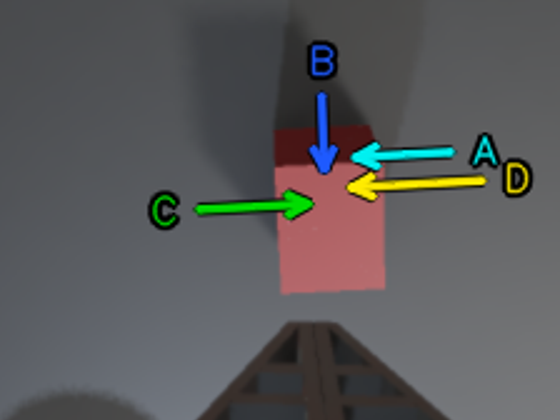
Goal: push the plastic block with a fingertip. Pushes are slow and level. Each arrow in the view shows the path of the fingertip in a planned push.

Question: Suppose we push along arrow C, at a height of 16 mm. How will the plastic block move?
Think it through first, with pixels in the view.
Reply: The push goes from (199, 209) to (308, 203).
In the view, it goes mostly right.
The center of mass is at (327, 206). Projected to the push's height, it's at (326, 202).
The push's line passes through the center of mass.
Pushing right, through the center of mass, slides it with almost no turn.
Answer: It slides along with almost no turn.
